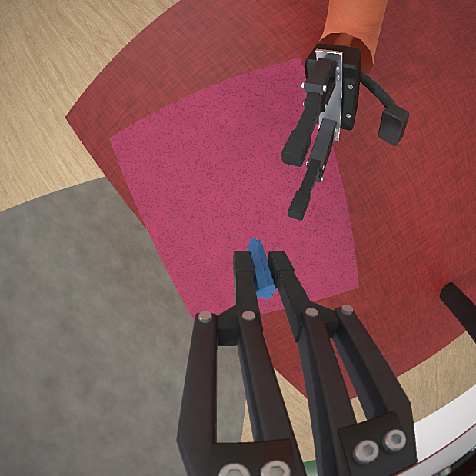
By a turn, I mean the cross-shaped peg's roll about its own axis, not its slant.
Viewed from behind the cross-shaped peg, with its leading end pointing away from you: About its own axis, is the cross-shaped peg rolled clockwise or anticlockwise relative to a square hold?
anticlockwise

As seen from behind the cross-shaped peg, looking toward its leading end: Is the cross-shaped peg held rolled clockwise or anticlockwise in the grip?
anticlockwise

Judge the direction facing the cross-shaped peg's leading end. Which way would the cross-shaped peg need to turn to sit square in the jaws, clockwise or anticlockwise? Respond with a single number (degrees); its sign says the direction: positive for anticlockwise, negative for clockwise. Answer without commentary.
24

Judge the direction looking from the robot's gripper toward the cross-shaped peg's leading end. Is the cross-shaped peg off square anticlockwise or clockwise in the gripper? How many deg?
24° anticlockwise
